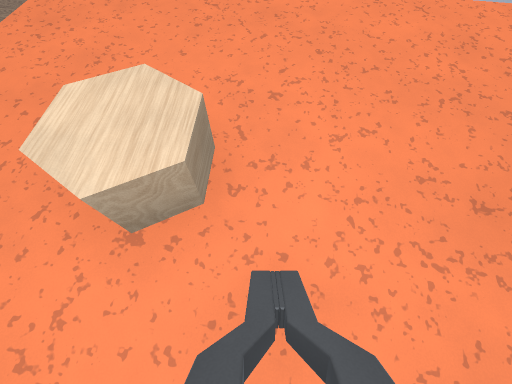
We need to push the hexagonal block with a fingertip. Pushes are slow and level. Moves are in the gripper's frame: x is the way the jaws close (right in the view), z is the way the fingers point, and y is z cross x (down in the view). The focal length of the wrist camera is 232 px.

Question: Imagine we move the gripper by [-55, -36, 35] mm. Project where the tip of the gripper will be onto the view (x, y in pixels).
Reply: [178, 188]

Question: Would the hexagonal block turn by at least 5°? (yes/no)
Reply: no
